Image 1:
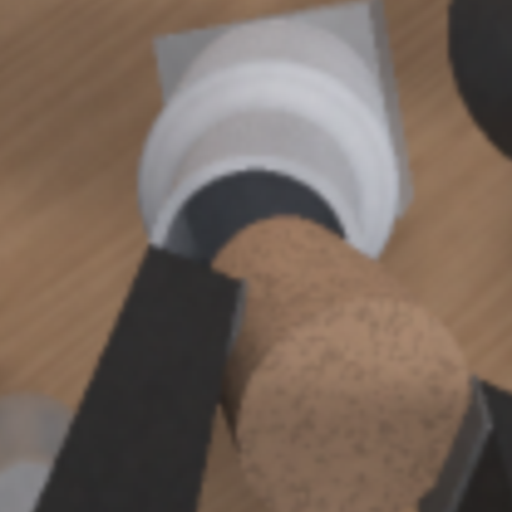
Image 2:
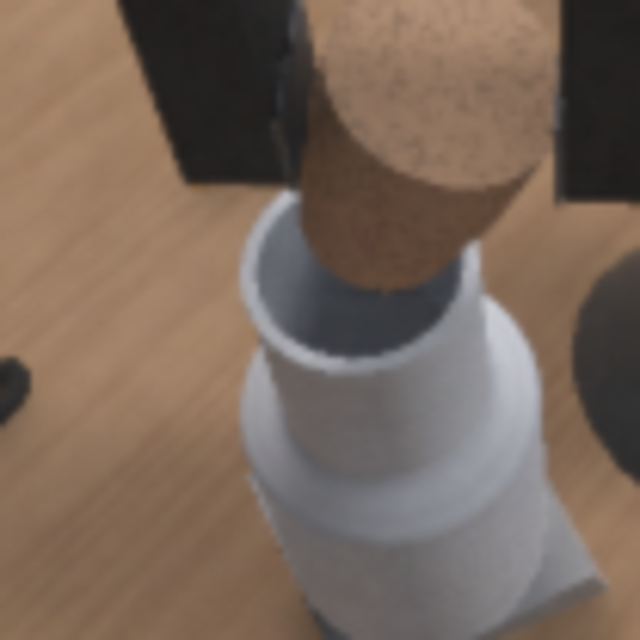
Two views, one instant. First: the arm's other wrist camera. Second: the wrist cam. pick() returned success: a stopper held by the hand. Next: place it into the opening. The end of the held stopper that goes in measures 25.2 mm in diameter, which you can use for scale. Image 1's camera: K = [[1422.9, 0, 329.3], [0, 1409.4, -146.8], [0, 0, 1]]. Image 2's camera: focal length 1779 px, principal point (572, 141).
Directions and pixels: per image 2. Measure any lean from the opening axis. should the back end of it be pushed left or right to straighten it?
left
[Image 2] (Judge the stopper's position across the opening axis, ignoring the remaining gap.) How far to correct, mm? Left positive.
3 mm
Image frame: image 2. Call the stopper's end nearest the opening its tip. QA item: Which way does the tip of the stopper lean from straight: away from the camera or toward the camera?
The tip leans 6° away from the camera.
